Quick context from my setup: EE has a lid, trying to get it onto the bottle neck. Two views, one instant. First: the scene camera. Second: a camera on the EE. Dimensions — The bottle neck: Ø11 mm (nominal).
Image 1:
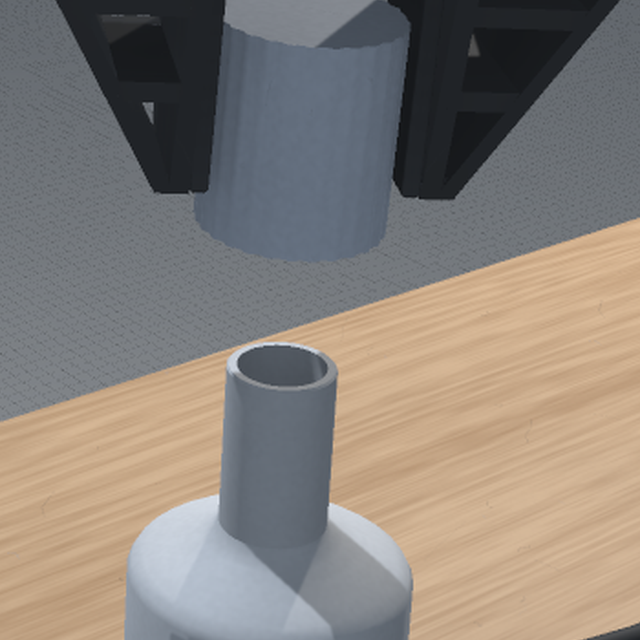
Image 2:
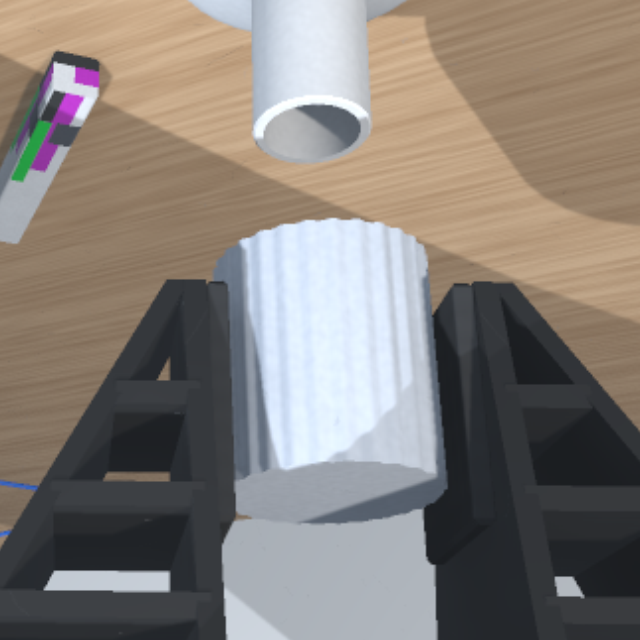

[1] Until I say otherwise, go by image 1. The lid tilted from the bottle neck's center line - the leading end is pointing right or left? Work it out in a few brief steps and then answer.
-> Leading end at (289, 219)
20 mm back along its center line: (310, 25)
If it were straight, that would be at (301, 23)
The difference has a component of 8.7 px right
At about 10.66 px/mm, that's 8.7 / 10.66 = 0.8 mm
Its tail end leans asin(0.8 / 20) = 2° that way, so its leading end points left
So: Left
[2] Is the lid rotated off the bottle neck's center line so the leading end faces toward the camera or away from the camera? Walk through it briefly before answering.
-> Leading end at (289, 219)
20 mm back along its center line: (310, 25)
If it were straight, that would be at (301, 23)
The difference has a component of 1.7 px toward the camera
At about 3.17 px/mm, that's 1.7 / 3.17 = 0.5 mm
Its tail end leans asin(0.5 / 20) = 1° that way, so its leading end points away from the camera
So: Away
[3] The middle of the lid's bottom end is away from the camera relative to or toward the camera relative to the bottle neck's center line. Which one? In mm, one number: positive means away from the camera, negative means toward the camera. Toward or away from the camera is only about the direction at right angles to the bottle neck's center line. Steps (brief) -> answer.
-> Image 1: leading end at (289, 219), bottle neck at (282, 365)
Image 2: leading end at (318, 268), bottle neck at (311, 132)
Let g be the gap along the axis, d the offset away from image 1's camera, and s the offset to the right in image 1
s ≈ -0.2 mm
In image 1 it looks 13.9 mm out along the axis: 0.9 g + 0.45 d = 13.9
In image 2 it looks 11.9 mm out along the axis: 0.83 g - 0.52 d + 0.21 s = 11.9
Solving: g = 15.0 mm, d = 0.9 mm
So: 0.9
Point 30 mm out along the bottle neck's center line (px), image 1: (299, 77)
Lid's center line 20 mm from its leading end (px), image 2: (331, 482)
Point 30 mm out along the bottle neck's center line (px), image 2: (320, 427)
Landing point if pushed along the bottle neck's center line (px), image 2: (314, 126)
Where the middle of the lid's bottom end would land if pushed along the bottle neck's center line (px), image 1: (281, 360)
